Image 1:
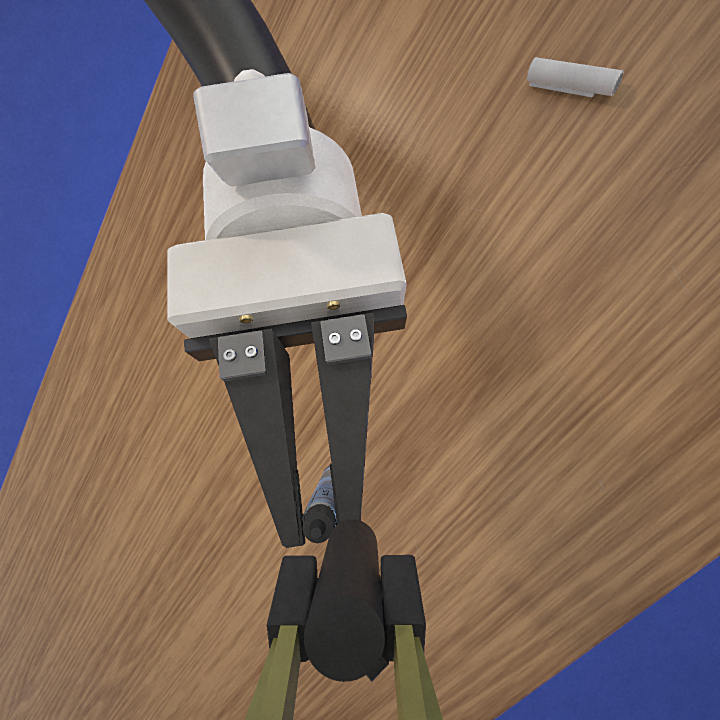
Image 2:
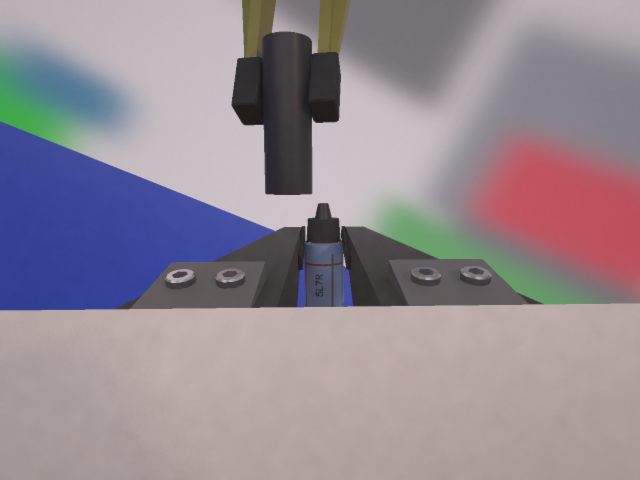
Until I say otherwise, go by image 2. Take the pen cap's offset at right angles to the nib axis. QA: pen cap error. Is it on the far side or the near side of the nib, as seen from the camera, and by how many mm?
Far side, 5.0 mm

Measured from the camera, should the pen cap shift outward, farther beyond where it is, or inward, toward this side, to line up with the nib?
Inward

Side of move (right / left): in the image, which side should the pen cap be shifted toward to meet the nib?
Right

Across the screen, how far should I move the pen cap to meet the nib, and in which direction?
11.5 mm to the right
